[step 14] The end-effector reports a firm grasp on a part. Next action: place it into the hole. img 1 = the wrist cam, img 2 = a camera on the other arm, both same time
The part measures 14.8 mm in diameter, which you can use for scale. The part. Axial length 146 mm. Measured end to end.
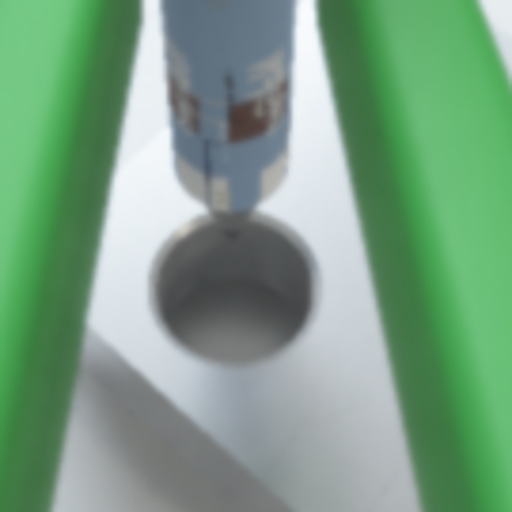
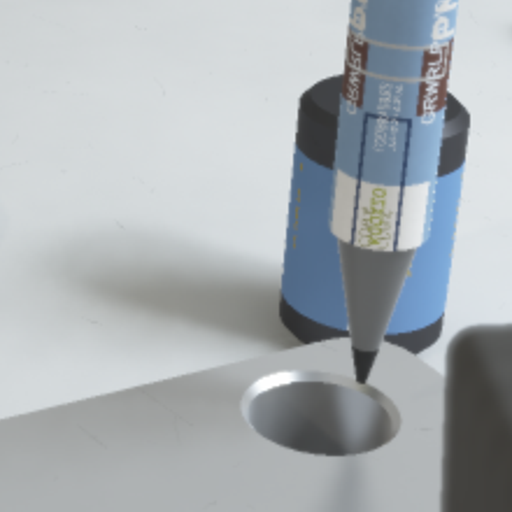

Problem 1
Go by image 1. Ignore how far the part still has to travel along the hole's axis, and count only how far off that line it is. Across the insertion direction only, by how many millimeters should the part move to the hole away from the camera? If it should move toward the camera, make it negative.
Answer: -5.6 mm
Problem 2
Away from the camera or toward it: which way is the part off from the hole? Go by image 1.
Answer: away
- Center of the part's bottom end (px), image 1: [232, 234]
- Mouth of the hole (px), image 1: [234, 287]
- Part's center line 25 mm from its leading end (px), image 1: [230, 160]
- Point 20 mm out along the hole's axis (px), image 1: [234, 234]
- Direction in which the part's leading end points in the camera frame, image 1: [0.00, 0.59, 0.81]
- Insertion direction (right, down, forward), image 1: [0.00, 0.59, 0.81]
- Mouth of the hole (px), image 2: [320, 411]
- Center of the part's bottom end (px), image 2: [361, 381]
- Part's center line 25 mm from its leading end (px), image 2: [378, 232]
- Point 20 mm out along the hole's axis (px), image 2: [333, 296]
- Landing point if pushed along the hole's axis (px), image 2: [357, 417]
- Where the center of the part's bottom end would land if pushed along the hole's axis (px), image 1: [232, 250]
